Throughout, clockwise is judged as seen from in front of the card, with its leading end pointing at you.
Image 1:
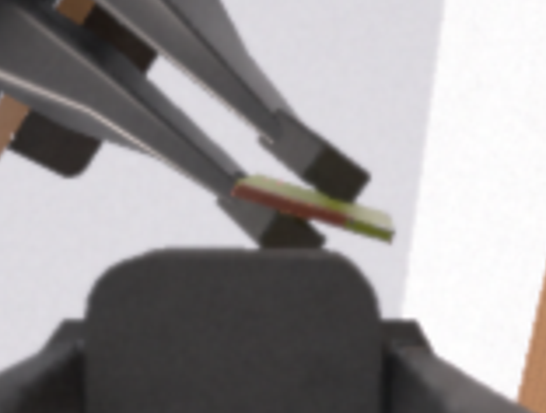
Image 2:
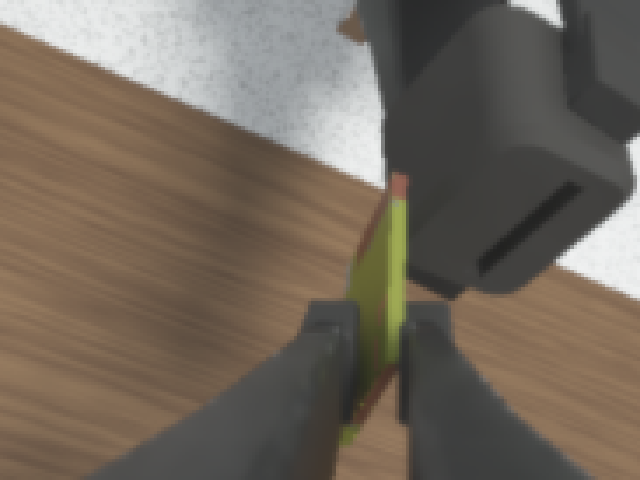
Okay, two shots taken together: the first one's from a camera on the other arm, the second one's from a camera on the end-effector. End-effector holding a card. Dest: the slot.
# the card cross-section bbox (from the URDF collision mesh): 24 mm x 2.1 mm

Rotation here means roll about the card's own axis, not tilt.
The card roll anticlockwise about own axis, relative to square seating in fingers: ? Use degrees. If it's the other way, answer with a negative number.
18
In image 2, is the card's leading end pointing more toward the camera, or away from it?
Away
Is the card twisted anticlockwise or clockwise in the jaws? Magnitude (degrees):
Anticlockwise, 18°
